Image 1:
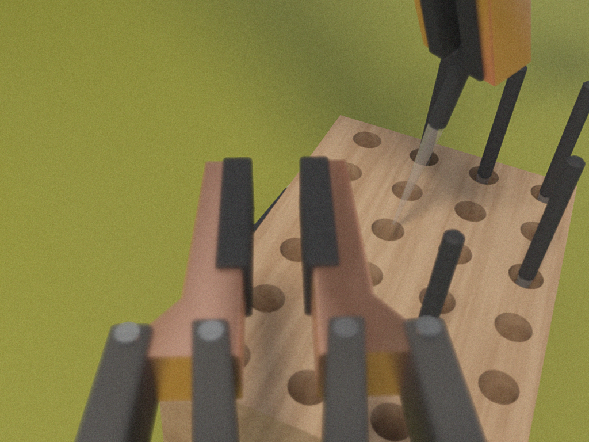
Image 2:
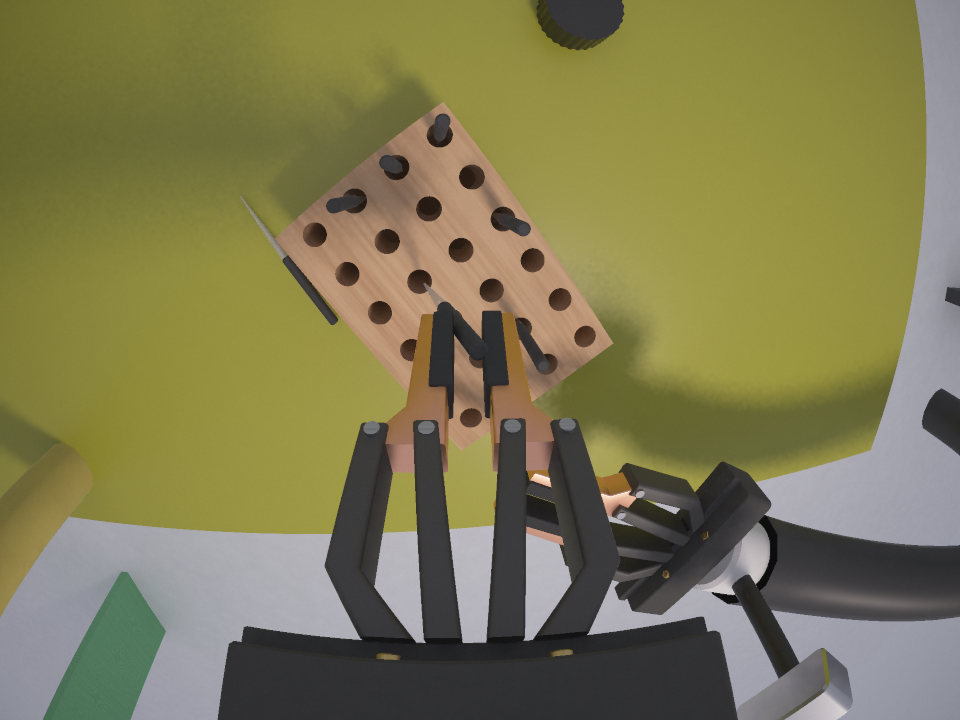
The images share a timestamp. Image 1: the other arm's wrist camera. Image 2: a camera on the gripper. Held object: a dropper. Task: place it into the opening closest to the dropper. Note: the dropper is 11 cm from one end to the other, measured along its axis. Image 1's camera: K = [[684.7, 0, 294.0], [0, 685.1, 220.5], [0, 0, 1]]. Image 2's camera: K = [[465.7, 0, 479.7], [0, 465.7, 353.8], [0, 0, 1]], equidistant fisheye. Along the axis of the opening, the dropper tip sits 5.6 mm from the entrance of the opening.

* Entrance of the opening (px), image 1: x=387, y=229
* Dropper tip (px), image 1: x=393, y=223
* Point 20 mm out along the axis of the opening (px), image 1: x=396, y=192
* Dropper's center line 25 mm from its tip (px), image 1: x=412, y=181
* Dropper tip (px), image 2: x=424, y=283
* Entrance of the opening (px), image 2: x=419, y=281
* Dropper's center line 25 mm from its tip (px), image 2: x=432, y=293
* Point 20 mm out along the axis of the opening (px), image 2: x=418, y=289
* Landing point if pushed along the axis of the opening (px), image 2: x=424, y=281
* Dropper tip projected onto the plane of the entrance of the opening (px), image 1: x=391, y=233
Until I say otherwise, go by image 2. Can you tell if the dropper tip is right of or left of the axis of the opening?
Right
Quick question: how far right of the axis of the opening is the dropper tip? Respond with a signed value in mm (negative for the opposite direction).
+2.8
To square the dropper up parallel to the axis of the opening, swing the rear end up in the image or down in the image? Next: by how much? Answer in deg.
1 deg down
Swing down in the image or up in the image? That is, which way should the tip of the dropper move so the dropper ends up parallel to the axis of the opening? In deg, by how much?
1 deg up
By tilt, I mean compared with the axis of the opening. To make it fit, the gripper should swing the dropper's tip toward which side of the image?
Right
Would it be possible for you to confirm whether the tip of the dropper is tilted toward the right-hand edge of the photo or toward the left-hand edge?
It is tilted toward the left-hand edge.
